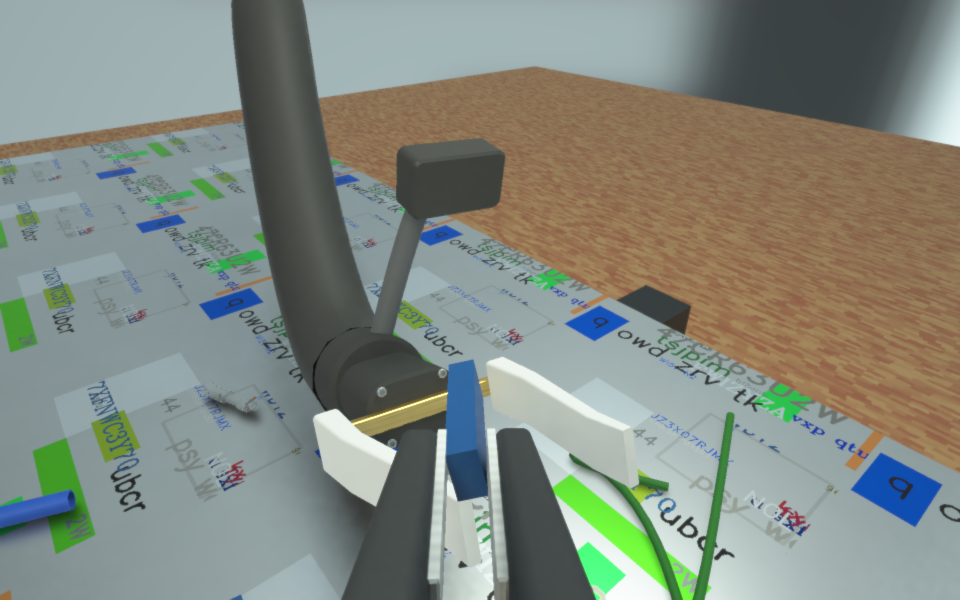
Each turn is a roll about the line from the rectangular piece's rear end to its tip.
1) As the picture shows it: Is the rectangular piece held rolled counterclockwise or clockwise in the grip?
counterclockwise
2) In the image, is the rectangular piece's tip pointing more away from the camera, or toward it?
away
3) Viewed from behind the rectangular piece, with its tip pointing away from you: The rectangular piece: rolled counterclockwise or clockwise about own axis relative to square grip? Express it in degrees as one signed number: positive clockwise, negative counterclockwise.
-13
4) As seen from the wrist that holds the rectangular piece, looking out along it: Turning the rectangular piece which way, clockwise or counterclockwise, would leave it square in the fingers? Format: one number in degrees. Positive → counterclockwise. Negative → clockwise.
-13
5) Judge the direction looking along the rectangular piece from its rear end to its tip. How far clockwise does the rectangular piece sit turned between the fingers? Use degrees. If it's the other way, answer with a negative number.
-13
